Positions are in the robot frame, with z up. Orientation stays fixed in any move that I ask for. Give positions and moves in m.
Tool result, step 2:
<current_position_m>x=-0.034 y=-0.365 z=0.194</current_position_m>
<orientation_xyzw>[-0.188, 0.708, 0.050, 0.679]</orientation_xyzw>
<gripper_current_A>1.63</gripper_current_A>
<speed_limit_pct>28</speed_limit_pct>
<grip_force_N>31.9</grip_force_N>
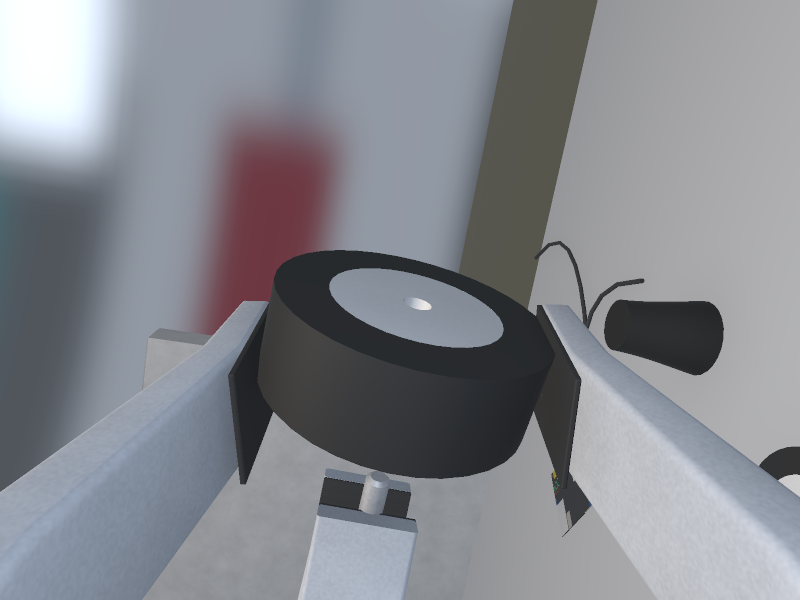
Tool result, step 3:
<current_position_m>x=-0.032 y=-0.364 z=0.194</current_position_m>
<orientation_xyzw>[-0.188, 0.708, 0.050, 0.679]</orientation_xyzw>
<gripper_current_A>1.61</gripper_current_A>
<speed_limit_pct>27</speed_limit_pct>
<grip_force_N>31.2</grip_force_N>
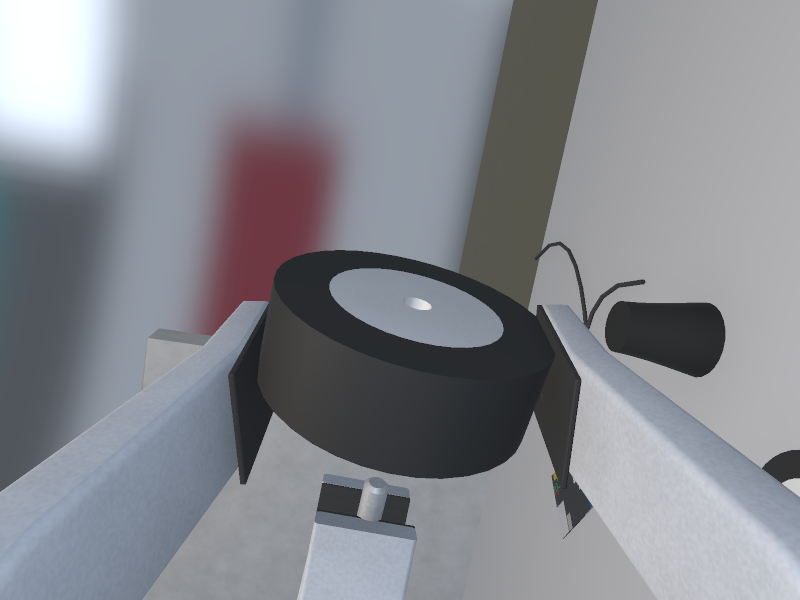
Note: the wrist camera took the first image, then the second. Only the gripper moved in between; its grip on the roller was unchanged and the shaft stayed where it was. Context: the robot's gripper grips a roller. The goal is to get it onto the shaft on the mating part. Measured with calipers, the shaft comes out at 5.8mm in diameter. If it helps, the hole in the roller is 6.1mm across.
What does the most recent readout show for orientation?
[-0.188, 0.708, 0.050, 0.679]

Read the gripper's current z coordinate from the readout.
0.194
